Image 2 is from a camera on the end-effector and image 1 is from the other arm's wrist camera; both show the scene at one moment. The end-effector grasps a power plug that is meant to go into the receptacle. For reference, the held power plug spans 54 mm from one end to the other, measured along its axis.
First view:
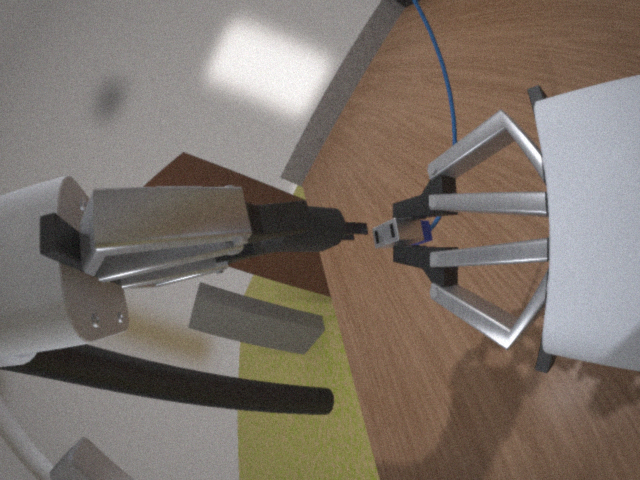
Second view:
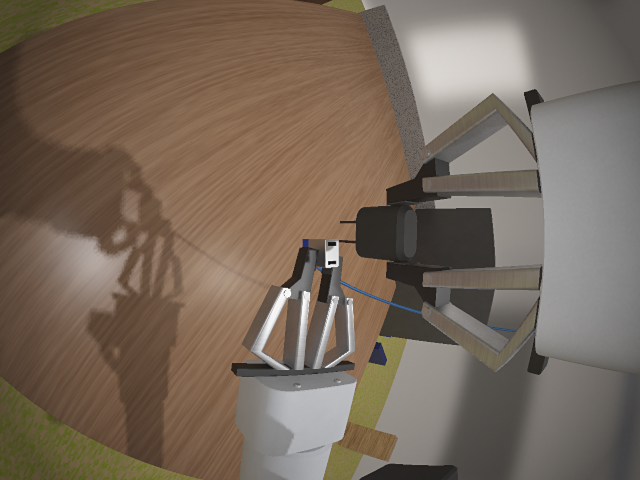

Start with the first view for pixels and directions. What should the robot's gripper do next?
Tilt the power plug's back end 2 degrees further from the camera, pivoting on its leading end. Shift the power plug 0.7 mm toward the bottom of the picture and 15.4 mm nearer to the camera. Then slide it straight in.
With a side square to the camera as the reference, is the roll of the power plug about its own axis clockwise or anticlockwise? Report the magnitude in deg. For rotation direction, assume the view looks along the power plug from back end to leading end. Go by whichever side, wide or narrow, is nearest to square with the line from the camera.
17 degrees anticlockwise
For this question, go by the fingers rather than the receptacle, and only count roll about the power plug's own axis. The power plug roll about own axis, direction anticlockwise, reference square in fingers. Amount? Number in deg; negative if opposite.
0
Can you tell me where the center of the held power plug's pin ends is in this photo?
(360, 232)
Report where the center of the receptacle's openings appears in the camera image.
(384, 233)
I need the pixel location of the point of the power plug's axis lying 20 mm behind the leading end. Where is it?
(330, 231)
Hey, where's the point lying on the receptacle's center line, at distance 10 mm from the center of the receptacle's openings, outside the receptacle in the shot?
(369, 233)
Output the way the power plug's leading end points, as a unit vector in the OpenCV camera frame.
[0.87, 0.01, 0.49]
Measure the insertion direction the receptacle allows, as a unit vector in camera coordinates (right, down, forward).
[0.89, 0.00, 0.46]
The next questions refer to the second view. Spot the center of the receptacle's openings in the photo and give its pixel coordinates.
(332, 253)
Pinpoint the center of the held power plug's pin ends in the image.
(342, 231)
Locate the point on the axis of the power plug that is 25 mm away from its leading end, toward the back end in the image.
(370, 232)
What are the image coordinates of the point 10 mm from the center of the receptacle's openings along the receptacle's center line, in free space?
(342, 253)
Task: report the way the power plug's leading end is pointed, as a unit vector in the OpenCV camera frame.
[-0.61, -0.04, 0.79]
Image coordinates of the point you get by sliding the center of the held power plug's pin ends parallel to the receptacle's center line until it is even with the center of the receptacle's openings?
(338, 231)
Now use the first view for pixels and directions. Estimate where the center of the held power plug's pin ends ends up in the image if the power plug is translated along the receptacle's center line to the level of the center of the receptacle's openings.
(366, 232)
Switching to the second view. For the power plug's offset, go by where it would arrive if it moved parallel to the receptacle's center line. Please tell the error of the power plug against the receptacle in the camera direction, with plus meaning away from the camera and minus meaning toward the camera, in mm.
+4.8 mm
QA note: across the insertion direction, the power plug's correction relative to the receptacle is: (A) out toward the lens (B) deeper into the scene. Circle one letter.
A
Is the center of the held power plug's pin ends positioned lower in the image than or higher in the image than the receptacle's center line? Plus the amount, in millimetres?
14.6 mm higher
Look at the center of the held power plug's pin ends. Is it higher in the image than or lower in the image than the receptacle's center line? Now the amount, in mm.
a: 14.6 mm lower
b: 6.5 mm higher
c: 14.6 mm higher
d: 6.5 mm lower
c
